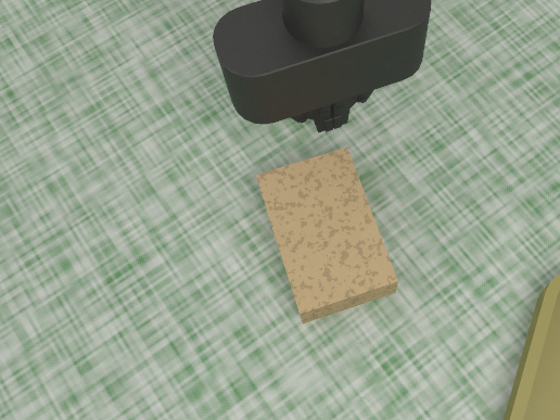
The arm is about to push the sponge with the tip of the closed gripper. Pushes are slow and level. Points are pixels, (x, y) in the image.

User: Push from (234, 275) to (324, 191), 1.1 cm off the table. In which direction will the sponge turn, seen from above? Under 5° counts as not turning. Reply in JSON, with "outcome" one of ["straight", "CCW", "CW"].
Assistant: {"outcome": "CW"}
